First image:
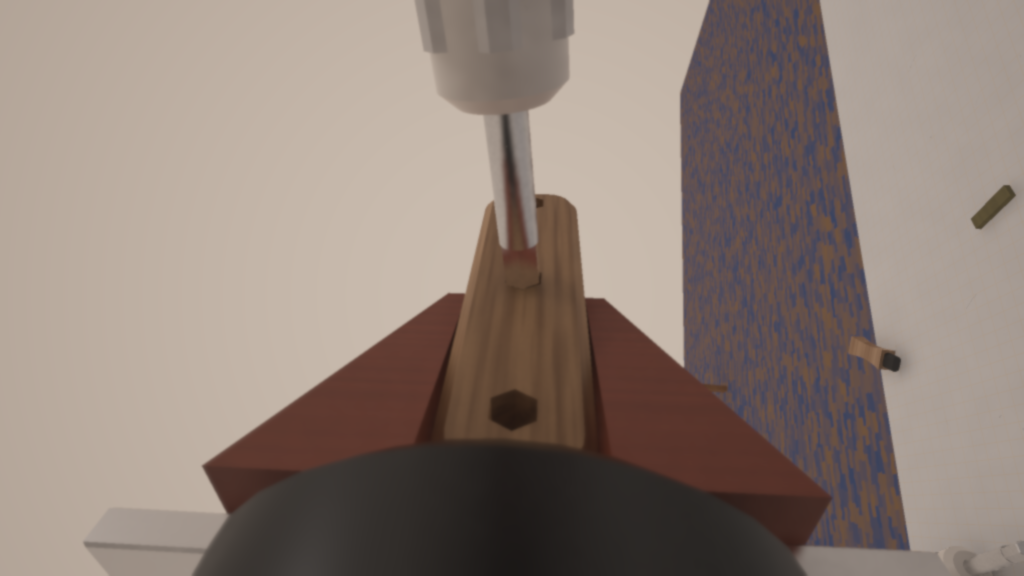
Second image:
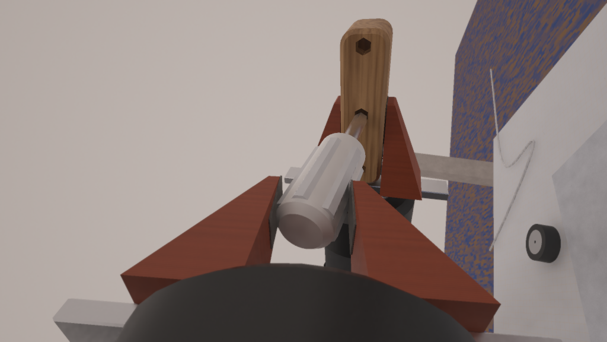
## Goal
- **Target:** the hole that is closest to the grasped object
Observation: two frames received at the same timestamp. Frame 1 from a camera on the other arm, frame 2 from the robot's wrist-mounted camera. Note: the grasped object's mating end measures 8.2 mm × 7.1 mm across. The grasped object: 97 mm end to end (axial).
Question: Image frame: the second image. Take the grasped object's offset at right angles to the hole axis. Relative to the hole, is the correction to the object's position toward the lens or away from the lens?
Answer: Toward the lens
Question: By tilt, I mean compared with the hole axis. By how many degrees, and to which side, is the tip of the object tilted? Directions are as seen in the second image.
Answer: 5° to the right
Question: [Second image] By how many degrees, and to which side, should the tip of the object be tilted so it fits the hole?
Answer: 5° to the left
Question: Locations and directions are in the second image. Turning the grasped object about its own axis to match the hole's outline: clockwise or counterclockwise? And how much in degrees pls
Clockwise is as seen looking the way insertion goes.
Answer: 0°
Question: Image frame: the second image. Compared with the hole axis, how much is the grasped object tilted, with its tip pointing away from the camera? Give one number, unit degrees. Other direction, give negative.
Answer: -2
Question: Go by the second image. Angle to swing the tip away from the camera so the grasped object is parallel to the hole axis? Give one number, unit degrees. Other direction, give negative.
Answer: +2
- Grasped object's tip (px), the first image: (523, 280)
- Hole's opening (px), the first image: (523, 277)
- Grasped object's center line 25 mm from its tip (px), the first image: (511, 172)
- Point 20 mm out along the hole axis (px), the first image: (524, 194)
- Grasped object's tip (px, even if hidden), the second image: (360, 118)
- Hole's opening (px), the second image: (361, 115)
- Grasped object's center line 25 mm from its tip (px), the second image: (350, 138)
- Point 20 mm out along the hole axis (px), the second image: (356, 130)
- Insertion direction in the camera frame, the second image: [0.27, -0.57, 0.78]
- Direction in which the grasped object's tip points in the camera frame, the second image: [0.36, -0.56, 0.75]
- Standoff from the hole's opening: 0.5 mm
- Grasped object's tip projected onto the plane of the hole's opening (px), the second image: (361, 118)
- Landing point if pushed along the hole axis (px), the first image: (523, 282)
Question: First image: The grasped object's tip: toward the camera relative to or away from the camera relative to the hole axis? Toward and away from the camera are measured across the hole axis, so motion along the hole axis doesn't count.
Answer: Toward
